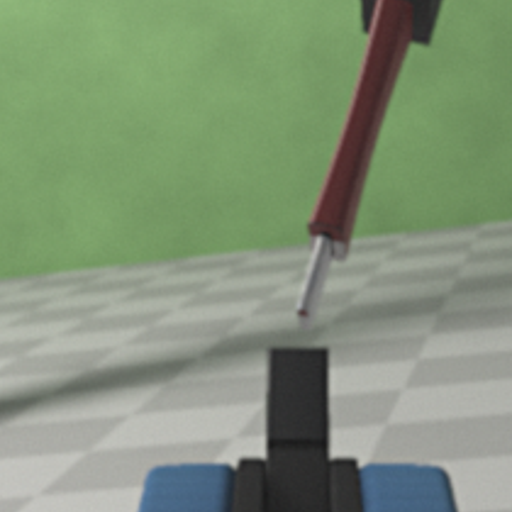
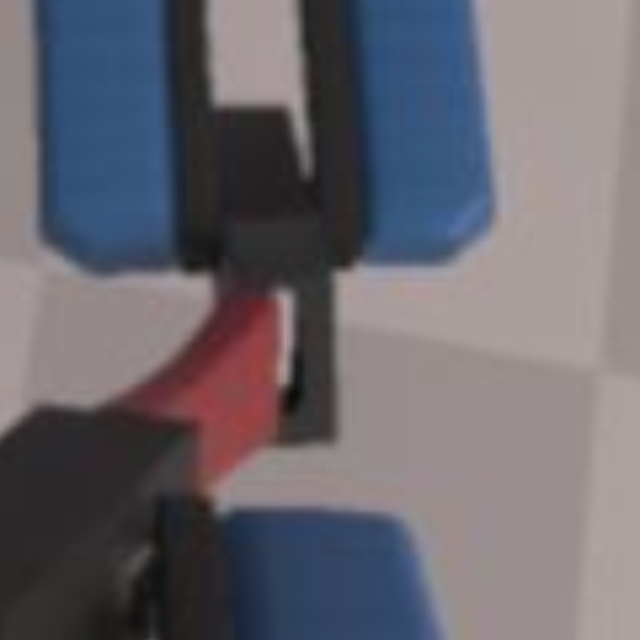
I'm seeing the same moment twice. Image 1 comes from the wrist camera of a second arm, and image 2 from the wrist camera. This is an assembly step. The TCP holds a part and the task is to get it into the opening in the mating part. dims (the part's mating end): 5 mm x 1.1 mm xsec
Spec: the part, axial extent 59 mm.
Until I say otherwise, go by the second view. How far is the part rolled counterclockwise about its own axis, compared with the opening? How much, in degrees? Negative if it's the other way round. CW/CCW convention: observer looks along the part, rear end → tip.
-3
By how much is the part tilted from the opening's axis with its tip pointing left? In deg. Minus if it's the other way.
-14
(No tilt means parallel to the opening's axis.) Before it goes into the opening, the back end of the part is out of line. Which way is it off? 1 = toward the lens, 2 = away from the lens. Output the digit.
1
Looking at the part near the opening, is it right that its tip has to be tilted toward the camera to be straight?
Yes
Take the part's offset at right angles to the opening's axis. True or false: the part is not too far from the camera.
True
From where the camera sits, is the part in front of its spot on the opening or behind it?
in front
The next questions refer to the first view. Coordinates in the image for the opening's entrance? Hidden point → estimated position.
[297, 372]
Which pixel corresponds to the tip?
[303, 319]
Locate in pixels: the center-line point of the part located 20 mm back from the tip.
[363, 124]
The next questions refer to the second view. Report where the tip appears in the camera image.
[279, 336]
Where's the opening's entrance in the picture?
[285, 362]
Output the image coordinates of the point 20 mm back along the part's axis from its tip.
[184, 429]
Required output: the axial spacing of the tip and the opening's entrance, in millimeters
3.7
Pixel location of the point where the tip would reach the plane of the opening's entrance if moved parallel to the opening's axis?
[274, 310]
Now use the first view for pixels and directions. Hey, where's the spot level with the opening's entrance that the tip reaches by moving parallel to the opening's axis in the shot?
[303, 357]
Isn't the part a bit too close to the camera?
Yes
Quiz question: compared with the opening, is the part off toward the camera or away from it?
Toward it
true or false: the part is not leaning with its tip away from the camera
false
